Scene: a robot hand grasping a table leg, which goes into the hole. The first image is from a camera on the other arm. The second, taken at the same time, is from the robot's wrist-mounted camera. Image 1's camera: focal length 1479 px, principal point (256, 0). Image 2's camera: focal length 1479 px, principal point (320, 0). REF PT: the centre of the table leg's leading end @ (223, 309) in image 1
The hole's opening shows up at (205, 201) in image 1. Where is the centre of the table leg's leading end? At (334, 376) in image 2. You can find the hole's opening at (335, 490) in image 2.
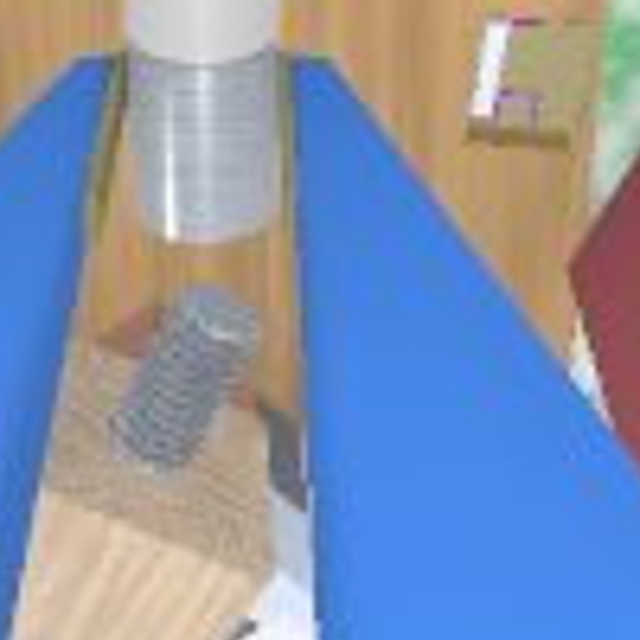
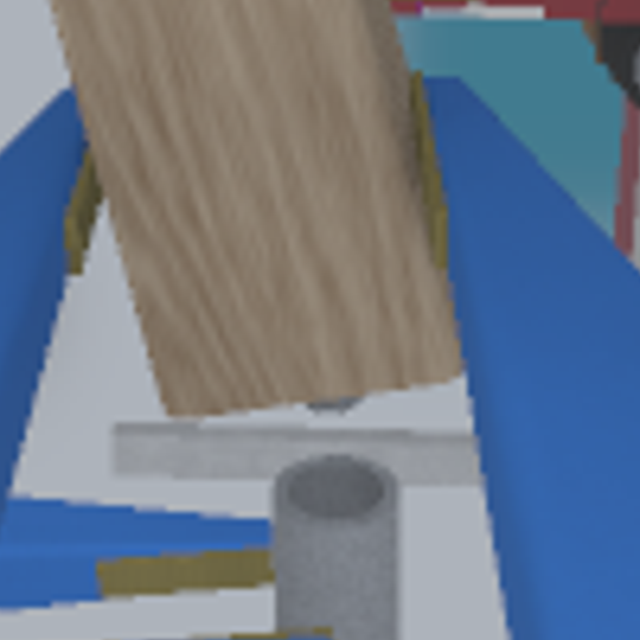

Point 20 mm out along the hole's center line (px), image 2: (332, 322)
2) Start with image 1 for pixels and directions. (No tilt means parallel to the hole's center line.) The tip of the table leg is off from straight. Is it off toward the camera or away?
away
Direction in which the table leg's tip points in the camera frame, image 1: [0.46, -0.86, -0.25]
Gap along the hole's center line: 12.9 mm
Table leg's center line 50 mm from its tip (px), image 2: (241, 46)
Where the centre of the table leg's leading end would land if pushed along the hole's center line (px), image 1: (221, 201)
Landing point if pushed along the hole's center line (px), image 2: (336, 482)
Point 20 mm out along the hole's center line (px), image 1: (208, 364)
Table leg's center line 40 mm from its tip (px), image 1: (56, 606)
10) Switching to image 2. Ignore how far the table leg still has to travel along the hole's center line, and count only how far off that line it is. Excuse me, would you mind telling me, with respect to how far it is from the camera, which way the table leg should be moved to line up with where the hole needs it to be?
Nearer the camera
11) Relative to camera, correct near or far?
Near
